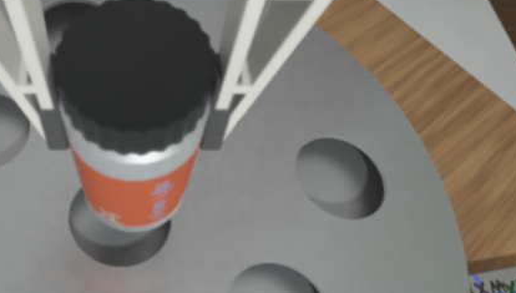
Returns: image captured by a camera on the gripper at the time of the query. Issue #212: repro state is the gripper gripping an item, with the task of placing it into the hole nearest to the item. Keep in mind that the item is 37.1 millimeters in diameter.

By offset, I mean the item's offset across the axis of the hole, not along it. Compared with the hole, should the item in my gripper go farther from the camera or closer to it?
It should go closer to the camera.
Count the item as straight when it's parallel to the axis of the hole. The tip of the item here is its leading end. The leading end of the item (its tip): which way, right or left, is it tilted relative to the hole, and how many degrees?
Right, 4.7°
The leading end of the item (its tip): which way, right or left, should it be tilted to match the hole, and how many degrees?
Left, 4.7°
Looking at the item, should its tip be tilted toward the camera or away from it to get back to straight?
toward
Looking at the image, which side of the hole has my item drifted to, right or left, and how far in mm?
Right, 2.4 mm
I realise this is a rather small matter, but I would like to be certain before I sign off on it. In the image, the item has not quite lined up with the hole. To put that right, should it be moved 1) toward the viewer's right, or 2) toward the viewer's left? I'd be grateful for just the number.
2
